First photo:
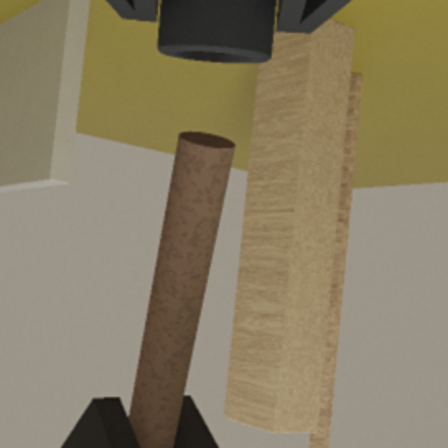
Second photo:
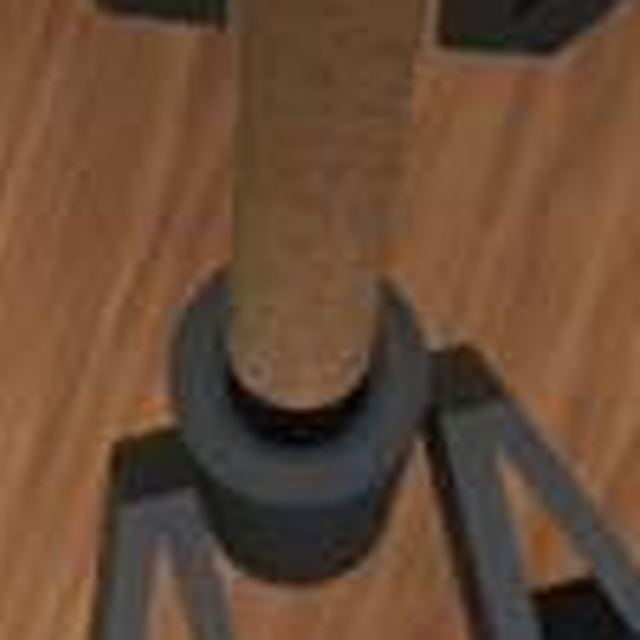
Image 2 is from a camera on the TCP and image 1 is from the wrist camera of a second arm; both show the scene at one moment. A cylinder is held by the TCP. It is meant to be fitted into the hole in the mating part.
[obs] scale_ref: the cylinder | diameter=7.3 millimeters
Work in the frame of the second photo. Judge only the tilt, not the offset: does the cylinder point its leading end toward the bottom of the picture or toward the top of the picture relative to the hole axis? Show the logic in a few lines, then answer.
Leading end at (299, 341)
20 mm back along its center line: (319, 141)
If it were straight, that would be at (301, 258)
The difference has a component of 120.8 px toward the top of the picture
At about 23.28 px/mm, that's 120.8 / 23.28 = 5.2 mm
Its rear end leans asin(5.2 / 20) = 15° that way, so its leading end points toward the bottom of the picture
=> down
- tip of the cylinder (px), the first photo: (207, 139)
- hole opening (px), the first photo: (214, 56)
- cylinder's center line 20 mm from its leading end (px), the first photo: (179, 282)
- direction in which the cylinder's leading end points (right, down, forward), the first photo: [0.18, -0.91, -0.37]
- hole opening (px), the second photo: (298, 374)
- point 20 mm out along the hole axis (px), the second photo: (299, 303)
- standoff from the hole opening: 10.2 mm
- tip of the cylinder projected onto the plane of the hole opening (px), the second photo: (298, 374)
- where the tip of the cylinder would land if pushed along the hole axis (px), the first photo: (213, 56)
